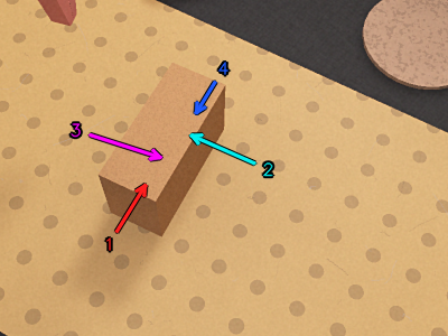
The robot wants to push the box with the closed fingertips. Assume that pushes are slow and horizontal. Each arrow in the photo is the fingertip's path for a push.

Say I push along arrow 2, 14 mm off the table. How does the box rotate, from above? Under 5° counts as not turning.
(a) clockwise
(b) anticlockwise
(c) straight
b

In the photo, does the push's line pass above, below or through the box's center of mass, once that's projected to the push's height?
Above it

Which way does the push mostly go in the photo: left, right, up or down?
left

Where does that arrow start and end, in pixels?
From [254, 163] to [191, 135]
